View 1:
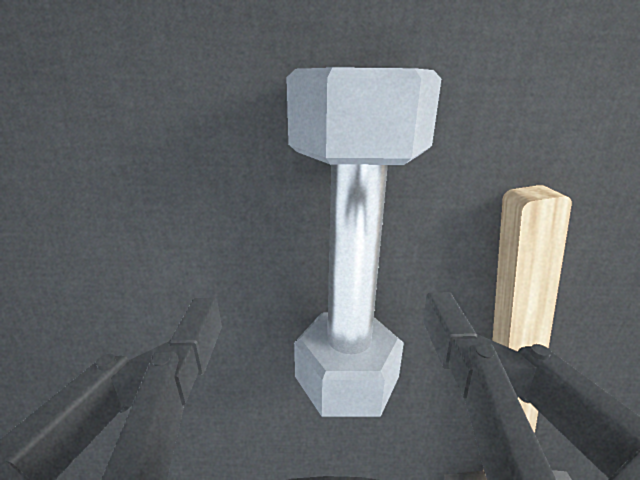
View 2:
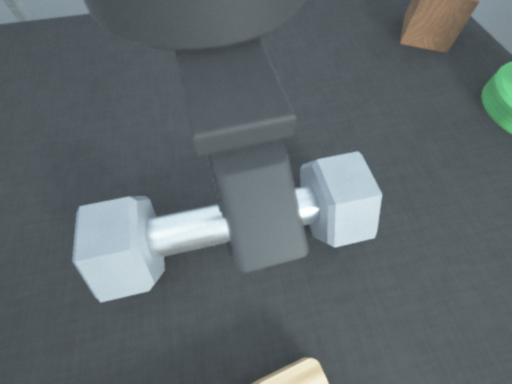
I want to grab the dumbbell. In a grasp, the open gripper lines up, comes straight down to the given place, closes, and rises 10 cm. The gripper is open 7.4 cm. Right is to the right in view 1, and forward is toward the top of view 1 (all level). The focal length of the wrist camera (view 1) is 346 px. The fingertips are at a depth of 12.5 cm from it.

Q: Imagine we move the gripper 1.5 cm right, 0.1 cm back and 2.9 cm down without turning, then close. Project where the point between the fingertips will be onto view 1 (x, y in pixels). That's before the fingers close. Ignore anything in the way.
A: [354, 271]

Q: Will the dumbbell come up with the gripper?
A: No
